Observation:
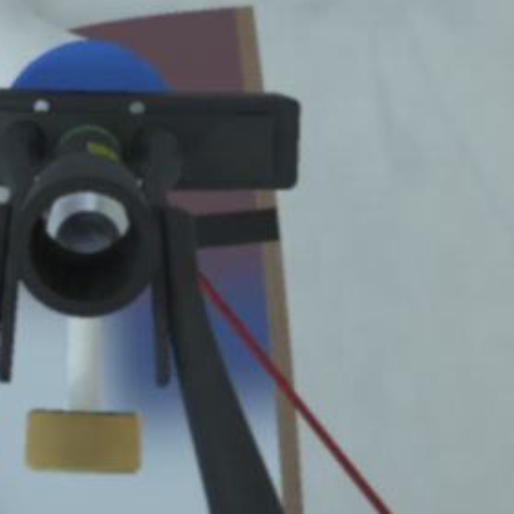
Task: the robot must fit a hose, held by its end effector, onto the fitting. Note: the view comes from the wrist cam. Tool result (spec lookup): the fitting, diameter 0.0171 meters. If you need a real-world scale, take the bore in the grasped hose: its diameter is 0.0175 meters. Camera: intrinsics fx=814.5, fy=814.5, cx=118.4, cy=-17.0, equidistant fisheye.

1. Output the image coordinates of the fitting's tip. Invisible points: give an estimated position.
[88, 241]
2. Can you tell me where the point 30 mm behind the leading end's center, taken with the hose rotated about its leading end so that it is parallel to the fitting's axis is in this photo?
[85, 250]
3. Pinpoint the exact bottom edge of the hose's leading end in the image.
[86, 265]
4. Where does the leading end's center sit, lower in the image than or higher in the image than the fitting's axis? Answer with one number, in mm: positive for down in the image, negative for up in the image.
-7
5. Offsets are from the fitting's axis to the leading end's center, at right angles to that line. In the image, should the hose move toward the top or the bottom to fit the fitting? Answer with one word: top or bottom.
bottom
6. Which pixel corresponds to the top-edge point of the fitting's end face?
[87, 209]
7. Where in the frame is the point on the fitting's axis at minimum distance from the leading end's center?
[88, 245]
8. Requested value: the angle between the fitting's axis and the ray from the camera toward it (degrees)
15°
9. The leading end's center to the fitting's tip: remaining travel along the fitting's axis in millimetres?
3 mm
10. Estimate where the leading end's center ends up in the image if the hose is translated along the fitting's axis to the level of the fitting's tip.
[86, 206]
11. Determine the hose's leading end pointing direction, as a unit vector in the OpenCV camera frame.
[-0.04, 0.10, 0.99]
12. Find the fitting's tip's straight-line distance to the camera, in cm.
16.5 cm
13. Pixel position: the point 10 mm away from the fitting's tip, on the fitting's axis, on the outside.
[88, 255]
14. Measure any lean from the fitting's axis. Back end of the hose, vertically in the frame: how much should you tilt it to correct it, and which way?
3°, down
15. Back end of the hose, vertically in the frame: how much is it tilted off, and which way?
3°, up
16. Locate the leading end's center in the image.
[86, 209]
